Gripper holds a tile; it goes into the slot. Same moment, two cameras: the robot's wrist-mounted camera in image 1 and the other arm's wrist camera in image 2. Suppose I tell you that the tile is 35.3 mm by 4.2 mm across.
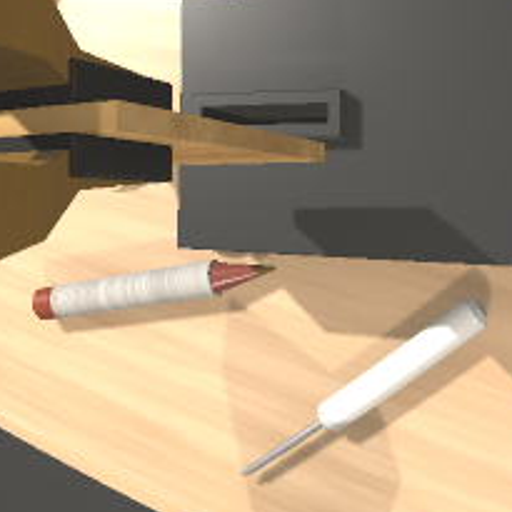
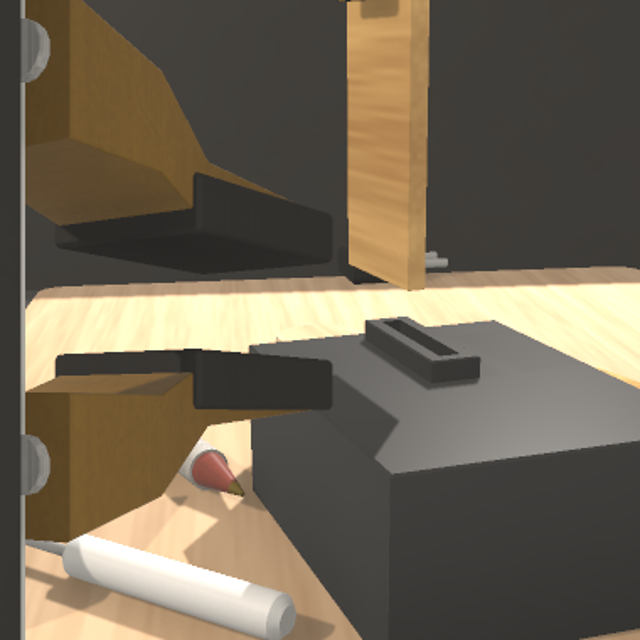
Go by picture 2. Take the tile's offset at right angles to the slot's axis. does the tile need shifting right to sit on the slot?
yes

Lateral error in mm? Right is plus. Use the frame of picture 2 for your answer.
-8.5 mm

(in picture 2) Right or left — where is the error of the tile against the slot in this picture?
Left

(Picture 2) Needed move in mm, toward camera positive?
-9.8 mm

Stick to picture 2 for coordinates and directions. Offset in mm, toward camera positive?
9.8 mm

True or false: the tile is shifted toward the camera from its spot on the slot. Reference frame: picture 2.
True
